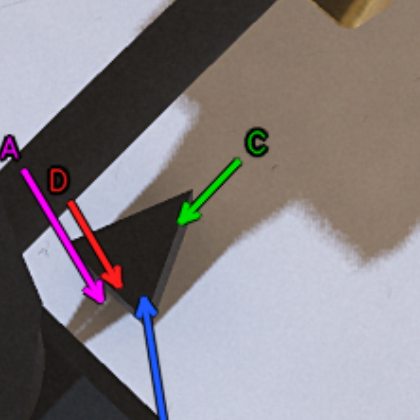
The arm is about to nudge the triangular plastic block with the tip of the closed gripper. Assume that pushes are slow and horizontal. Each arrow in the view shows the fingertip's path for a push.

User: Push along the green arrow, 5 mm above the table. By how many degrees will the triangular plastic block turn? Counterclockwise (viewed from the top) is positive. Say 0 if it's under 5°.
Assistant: 0
